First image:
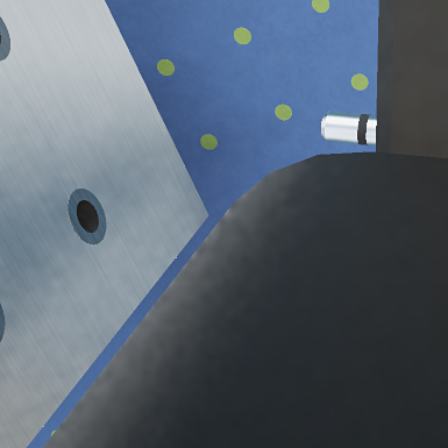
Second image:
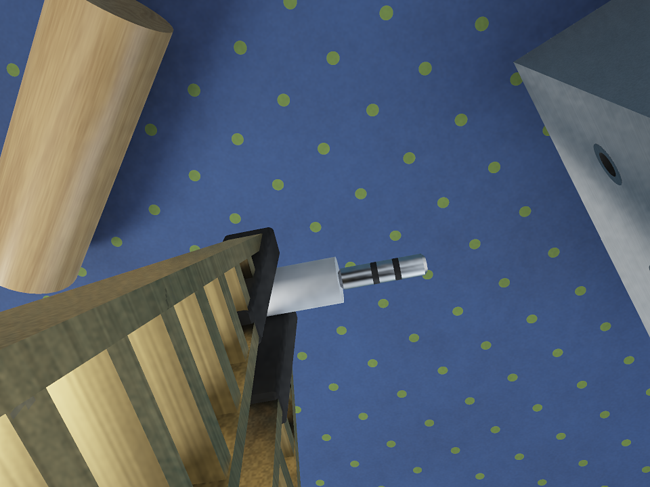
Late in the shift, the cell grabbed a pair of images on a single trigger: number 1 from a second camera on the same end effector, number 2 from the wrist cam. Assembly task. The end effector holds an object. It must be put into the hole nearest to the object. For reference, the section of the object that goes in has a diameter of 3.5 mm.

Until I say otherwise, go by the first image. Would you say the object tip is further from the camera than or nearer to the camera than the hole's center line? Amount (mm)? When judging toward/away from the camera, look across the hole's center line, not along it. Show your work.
The first image: tip at (323, 125), hole at (87, 216)
The second image: tip at (426, 263), hole at (607, 164)
Let g be the gap along the axis, d the offset away from the first image's camera, and s the offset downward in the first image
s ≈ -2.4 mm
In the first image it looks 25.8 mm out along the axis: 0.85 g + 0.53 d + 0.01 s = 25.8
In the second image it looks 0.0 mm across the axis (down is positive): -0.69 d - 0.72 s = 0.0
Solving: g = 28.8 mm, d = 2.5 mm
Answer: further, 2.5 mm

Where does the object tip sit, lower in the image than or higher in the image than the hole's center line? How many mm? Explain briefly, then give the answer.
Tip at (323, 125), hole at (87, 216)
Gap along the axis ≈ 28.8 mm
Pushed straight in, it lands at (92, 193)
Its miss has a component of 20.6 px toward the top of the picture
Scale that way ≈ 8.66 px/mm
Offset = 20.6 / 8.66 = 2.4 mm
Answer: higher, 2.4 mm

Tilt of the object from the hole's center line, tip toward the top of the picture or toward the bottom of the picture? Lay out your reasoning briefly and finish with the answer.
Tip at (323, 125)
10 mm back along its center line: (410, 133)
If it were straight, that would be at (406, 101)
The difference has a component of 32.2 px toward the bottom of the picture
At about 8.74 px/mm, that's 32.2 / 8.74 = 3.7 mm
Its back end leans asin(3.7 / 10) = 22° that way, so its tip points toward the top of the picture
Answer: up
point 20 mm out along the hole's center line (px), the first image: (250, 169)
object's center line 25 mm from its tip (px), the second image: (273, 291)
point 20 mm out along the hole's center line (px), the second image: (476, 236)
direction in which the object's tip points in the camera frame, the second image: [0.98, -0.19, -0.09]
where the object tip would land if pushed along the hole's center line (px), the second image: (602, 167)
